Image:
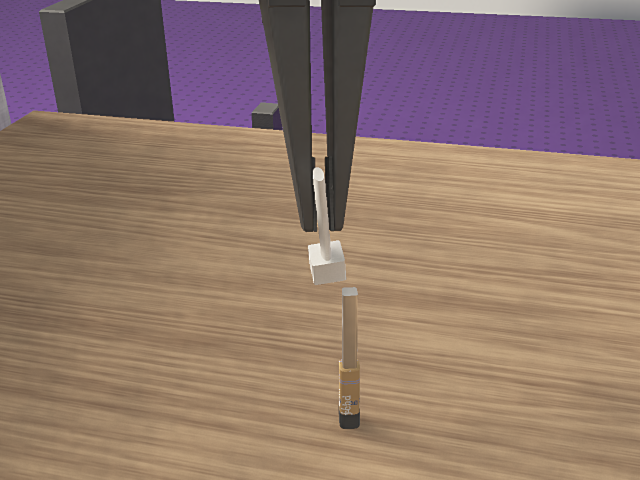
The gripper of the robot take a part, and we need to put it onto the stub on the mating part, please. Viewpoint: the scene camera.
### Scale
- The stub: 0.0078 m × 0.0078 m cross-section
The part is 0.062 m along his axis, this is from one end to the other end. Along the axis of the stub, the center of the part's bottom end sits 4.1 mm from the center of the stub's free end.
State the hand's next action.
Swing the part's top 3 deg right and 10 deg farther from the camera, pivoting on its lower end. Roll it 5 deg clockwise, as seen from its top. Shift the part 11.2 mm right and 11.9 mm closer to the camera. Then slide it straight on.
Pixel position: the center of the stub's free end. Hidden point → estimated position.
(349, 291)
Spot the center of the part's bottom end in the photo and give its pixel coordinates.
(327, 272)
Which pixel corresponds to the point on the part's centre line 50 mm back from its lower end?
(320, 195)
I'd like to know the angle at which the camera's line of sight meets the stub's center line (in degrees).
57 deg
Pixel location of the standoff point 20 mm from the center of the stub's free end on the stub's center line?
(349, 258)
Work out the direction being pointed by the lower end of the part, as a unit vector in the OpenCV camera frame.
[0.08, 0.77, 0.63]
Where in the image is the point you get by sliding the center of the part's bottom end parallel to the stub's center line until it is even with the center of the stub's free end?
(328, 279)
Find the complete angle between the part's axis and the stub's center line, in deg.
10 deg
